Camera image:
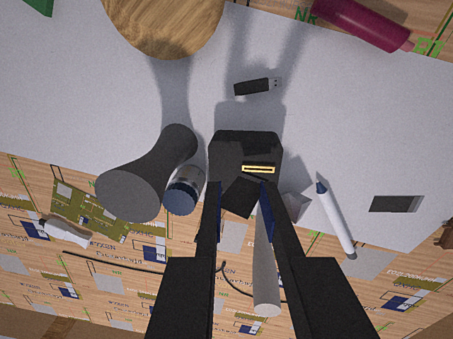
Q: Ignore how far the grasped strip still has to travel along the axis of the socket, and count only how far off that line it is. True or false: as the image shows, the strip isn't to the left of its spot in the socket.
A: False
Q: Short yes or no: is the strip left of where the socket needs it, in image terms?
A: Yes
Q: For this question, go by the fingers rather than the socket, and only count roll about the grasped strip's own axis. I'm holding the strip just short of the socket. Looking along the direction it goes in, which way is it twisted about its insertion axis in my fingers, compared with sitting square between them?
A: Clockwise
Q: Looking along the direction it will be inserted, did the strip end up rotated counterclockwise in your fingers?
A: No
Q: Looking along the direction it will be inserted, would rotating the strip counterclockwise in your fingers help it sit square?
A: Yes
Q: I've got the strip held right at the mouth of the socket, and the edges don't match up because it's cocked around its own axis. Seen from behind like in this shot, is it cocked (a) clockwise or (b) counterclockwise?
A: a
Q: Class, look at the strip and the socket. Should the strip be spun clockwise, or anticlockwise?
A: anticlockwise
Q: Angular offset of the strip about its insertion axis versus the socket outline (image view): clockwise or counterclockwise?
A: clockwise
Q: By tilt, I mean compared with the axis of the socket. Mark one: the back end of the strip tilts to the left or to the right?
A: left
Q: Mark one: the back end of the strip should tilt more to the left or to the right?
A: right
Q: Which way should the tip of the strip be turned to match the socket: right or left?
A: Left
